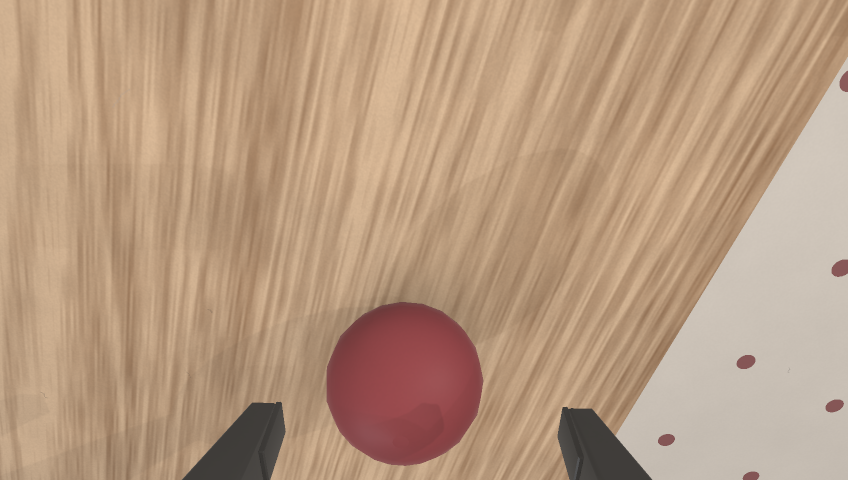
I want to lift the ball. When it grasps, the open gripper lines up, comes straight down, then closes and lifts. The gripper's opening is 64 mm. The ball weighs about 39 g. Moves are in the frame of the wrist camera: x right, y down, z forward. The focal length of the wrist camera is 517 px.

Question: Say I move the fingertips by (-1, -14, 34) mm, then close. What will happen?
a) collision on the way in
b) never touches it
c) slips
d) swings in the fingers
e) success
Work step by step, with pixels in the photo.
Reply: Open fingertips: (311, 330) and (526, 334)
Their height above the table: 27 mm
Way in: clear.
The fingers overlap it by 16 mm from their tips.
They meet a corner or a slope.
That's too steep for friction to hold.
Answer: c

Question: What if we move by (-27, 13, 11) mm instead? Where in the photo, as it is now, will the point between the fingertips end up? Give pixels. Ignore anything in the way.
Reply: (313, 455)

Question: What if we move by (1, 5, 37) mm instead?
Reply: (426, 393)
